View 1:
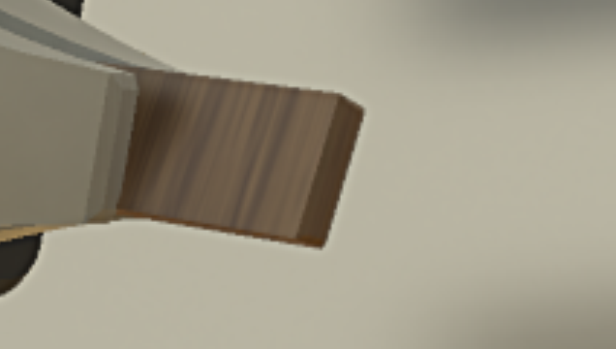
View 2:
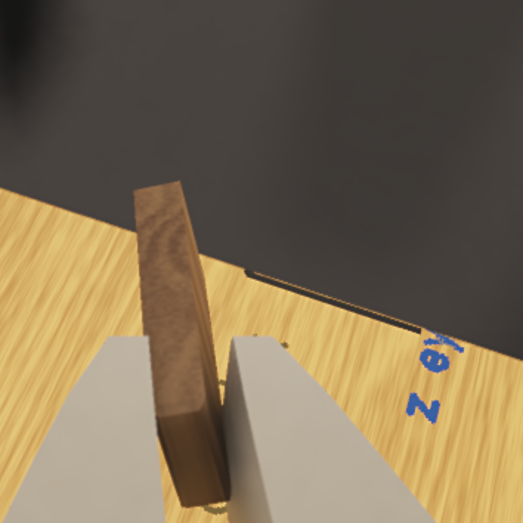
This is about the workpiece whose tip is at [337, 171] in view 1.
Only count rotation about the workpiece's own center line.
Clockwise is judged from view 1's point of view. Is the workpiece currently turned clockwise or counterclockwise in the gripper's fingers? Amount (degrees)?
Clockwise, 15 degrees
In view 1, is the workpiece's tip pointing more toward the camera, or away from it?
Toward
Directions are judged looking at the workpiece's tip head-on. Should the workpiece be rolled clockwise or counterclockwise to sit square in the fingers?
Counterclockwise
